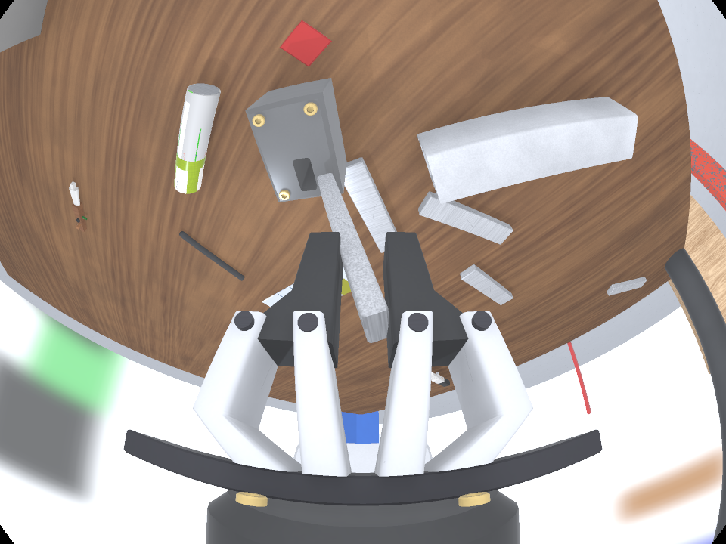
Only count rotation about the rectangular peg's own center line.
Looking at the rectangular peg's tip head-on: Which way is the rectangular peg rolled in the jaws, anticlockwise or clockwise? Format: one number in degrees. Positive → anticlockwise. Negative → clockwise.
-7
